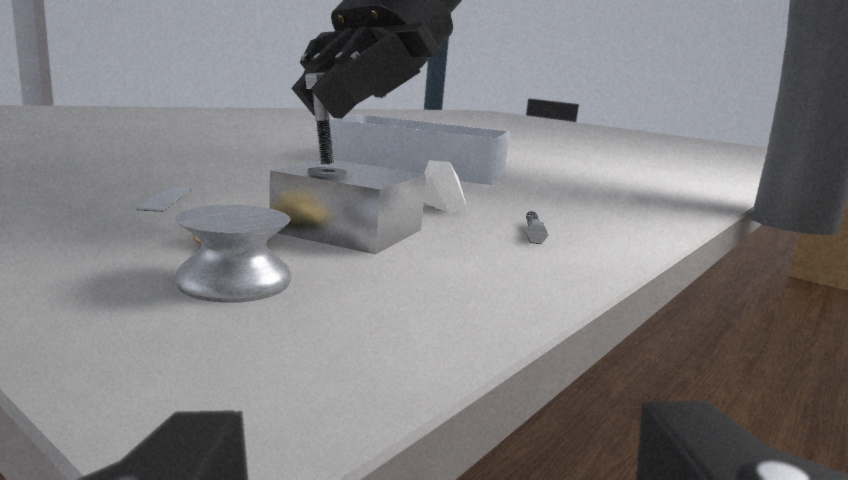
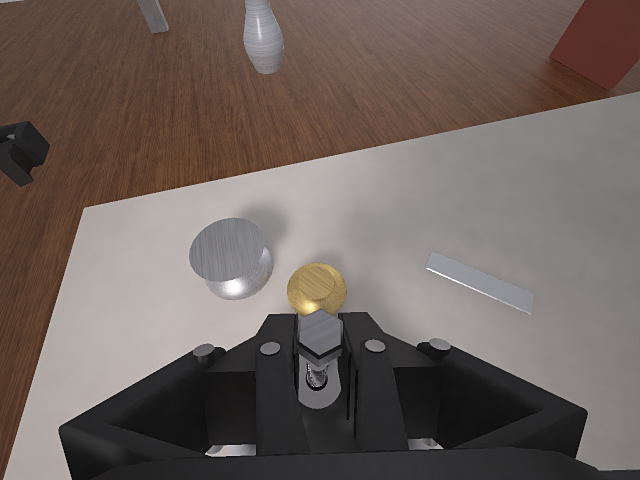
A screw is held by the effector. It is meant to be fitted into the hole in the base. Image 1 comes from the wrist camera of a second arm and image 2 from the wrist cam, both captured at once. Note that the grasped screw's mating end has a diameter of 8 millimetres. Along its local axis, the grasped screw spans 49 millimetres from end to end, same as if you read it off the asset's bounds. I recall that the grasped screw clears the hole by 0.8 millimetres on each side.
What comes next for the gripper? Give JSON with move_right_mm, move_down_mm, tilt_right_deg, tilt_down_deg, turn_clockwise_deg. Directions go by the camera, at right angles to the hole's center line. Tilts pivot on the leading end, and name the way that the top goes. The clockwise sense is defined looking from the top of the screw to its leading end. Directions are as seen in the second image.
{"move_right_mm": 0.0, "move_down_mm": 0.2, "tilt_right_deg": -3, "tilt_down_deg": 8, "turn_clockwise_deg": 0}
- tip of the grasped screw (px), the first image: [327, 163]
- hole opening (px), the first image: [327, 170]
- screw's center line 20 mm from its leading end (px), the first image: [323, 127]
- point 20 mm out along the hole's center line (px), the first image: [328, 134]
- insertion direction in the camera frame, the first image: [-0.09, 0.95, 0.29]
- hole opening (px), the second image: [316, 378]
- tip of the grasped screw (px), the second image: [316, 376]
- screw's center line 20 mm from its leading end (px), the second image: [317, 362]
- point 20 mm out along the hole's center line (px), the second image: [315, 372]
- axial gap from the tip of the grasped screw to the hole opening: 4 mm
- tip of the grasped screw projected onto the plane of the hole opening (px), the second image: [316, 377]
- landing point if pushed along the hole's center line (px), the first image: [327, 170]
